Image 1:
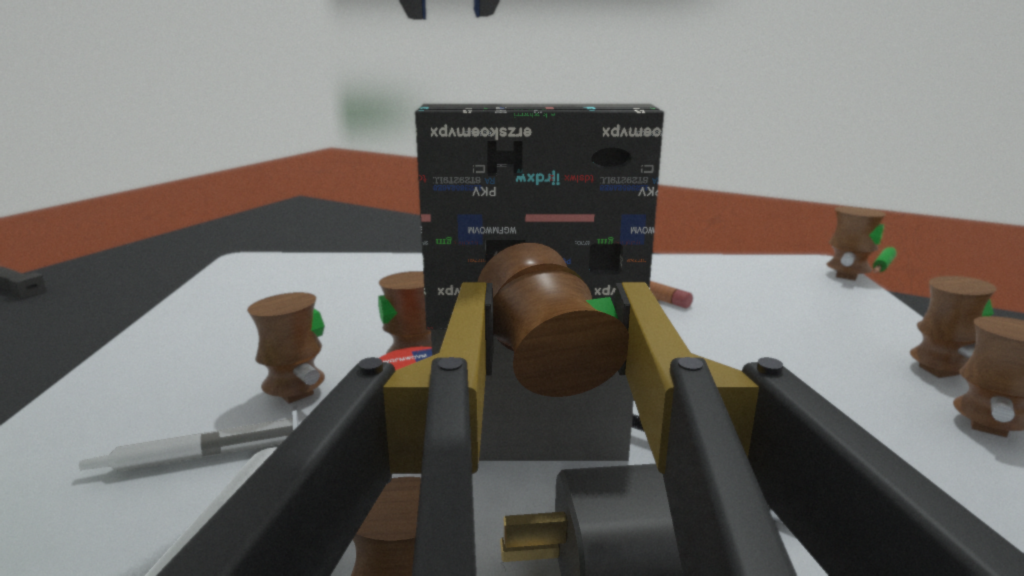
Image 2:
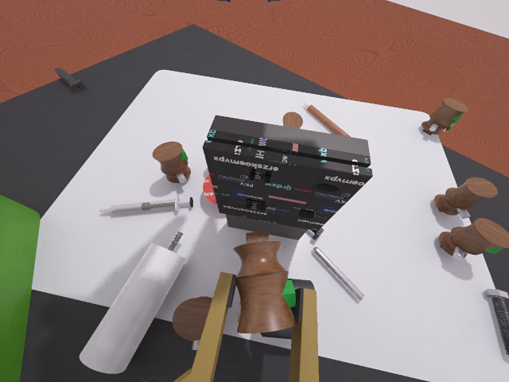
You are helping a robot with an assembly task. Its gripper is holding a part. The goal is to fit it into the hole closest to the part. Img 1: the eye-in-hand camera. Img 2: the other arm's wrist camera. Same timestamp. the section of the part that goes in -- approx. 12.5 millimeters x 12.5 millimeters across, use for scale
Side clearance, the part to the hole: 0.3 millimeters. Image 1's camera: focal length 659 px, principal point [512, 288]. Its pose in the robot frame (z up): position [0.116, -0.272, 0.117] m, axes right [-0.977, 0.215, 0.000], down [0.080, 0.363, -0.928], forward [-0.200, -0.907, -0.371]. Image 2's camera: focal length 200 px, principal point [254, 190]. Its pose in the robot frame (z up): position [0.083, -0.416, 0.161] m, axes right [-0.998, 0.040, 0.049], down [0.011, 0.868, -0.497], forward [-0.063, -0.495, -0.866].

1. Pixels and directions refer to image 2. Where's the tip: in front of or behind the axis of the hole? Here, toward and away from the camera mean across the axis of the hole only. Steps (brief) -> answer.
Image 2: tip at [256, 234], hole at [256, 204]
Image 1: tip at [516, 277], hole at [505, 259]
Let g be the gap along the axis, d the offset away from image 2's camera, and s the offset to the right in image 2
s ≈ 3.4 mm
In image 2 it looks 17.0 mm out along the axis: 0.9 g + 0.44 d - 0.01 s = 17.0
In image 1 it looks 5.3 mm out along the axis: 0.33 g + 0.94 d - 0.02 s = 5.3
Solving: g = 19.5 mm, d = -1.1 mm
Answer: in front
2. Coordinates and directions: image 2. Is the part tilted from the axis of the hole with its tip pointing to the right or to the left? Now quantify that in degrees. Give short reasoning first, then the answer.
Tip at [256, 234]
30 mm back along its center line: [263, 290]
If it were straight, that would be at [246, 290]
The difference has a component of 16.8 px to the right
At about 1.93 px/mm, that's 16.8 / 1.93 = 8.7 mm
Its rear end leans asin(8.7 / 30) = 17° that way, so its tip points to the left
Answer: left, 17 deg
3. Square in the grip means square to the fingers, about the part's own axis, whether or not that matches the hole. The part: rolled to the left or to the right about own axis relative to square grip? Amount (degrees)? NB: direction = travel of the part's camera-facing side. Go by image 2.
right, 1 deg
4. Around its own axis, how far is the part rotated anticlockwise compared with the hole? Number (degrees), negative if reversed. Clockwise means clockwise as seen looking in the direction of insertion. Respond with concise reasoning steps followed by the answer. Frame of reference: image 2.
Across its tip, its midline runs from [246, 235] to [266, 233]
Matched to the hole, that would run from [246, 235] to [266, 233]
So it's rolled about 0°
Answer: 0
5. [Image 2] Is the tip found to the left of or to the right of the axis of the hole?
right
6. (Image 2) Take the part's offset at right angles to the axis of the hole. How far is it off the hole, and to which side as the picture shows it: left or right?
3.4 mm to the right
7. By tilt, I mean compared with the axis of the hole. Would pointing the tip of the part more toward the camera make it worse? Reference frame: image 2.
Yes
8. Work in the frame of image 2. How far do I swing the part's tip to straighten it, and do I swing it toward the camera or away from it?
4°, away from the camera
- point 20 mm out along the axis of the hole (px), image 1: [504, 281]
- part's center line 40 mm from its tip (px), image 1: [564, 342]
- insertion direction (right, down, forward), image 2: [0.18, -0.85, 0.50]
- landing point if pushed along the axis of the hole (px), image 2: [261, 205]
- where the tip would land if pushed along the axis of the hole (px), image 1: [516, 256]
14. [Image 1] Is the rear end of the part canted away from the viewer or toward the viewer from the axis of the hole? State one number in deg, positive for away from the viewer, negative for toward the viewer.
+4
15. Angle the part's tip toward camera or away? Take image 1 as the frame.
away
